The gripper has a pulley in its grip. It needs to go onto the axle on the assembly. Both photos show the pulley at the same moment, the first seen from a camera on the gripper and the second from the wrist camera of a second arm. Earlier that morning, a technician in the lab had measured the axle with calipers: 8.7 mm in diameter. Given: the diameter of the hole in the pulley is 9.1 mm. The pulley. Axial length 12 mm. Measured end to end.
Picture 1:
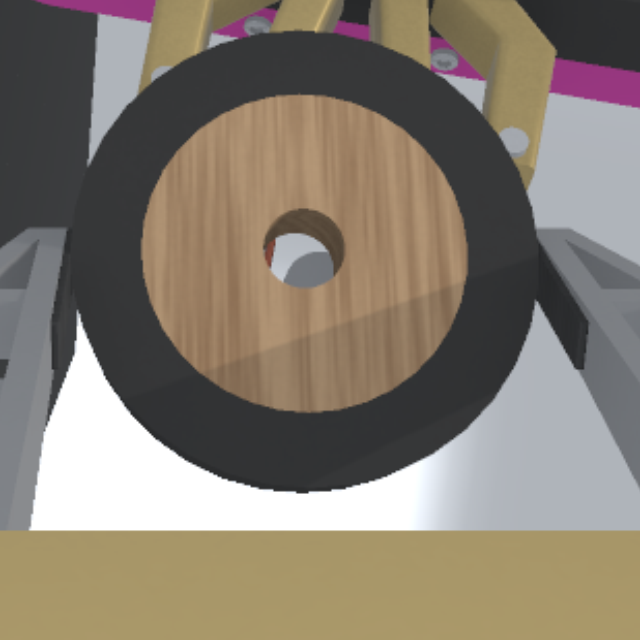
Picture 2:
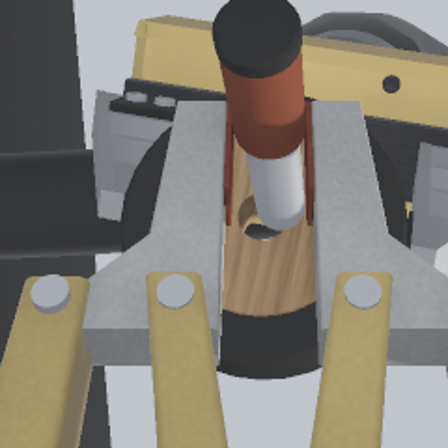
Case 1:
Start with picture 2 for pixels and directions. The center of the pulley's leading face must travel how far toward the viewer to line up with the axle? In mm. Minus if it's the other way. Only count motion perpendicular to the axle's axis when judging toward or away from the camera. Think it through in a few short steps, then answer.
Leading end at (262, 216), axle at (280, 207)
Gap along the axis ≈ 1.0 mm
Pushed straight on, it lands at (262, 214)
Its miss has a component of 3.6 px toward the viewer
Scale that way ≈ 5.25 px/mm
Offset = 3.6 / 5.25 = 0.7 mm
Answer: -0.7
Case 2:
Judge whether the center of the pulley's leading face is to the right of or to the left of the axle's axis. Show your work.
Leading end at (262, 216), axle at (280, 207)
Gap along the axis ≈ 1.0 mm
Pushed straight on, it lands at (262, 214)
Its miss has a component of 19.2 px to the left
Scale that way ≈ 5.57 px/mm
Offset = 19.2 / 5.57 = 3.4 mm
Answer: Left
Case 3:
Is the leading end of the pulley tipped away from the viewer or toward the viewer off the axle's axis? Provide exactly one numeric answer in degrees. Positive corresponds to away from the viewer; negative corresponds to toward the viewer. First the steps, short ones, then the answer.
Leading end at (262, 216)
10 mm back along its center line: (265, 235)
If it were straight, that would be at (266, 235)
The difference has a component of 0.0 px toward the viewer
At about 5.05 px/mm, that's 0.0 / 5.05 = 0.0 mm
Its tail end leans asin(0.0 / 10) = 0° that way
Answer: 0
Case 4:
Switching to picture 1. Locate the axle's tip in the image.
(320, 286)
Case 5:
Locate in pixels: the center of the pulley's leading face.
(295, 270)
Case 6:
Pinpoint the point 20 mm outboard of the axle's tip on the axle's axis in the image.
(339, 252)
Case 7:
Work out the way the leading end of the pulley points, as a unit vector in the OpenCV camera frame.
[0.01, 0.29, 0.96]
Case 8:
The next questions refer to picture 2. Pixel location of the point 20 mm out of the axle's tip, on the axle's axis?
(285, 244)
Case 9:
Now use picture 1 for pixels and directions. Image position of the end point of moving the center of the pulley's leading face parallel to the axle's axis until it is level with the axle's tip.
(295, 271)
